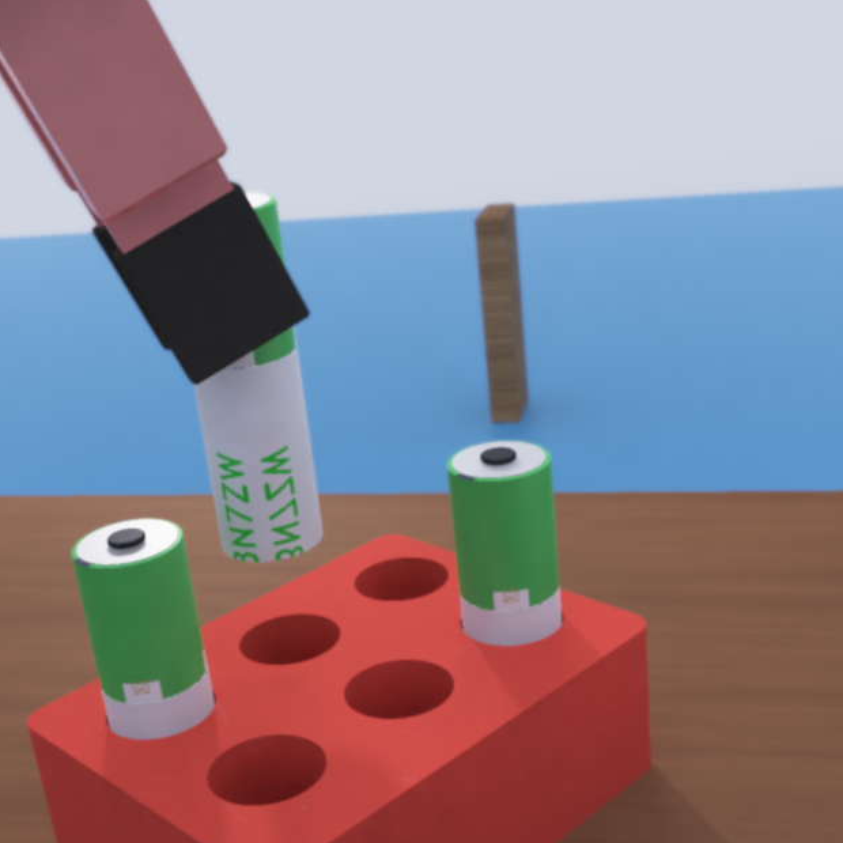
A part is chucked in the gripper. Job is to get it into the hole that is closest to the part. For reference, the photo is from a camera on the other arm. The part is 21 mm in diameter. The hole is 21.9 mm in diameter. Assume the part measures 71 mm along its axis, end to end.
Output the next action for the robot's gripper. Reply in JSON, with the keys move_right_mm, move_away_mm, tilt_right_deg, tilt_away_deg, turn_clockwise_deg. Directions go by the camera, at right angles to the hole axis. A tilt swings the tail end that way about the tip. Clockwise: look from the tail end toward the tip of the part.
{"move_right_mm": 0.4, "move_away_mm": -0.1, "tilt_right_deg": 0, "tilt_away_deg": 0, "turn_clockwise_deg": 0}
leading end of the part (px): (272,540)
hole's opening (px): (289,638)
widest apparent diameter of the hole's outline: 102 px
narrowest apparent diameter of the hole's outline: 49 px
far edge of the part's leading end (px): (269,520)
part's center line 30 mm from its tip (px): (251,405)
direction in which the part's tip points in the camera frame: [0.11, 0.92, 0.39]
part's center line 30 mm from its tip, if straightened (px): (251,405)
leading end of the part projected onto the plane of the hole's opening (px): (288,638)
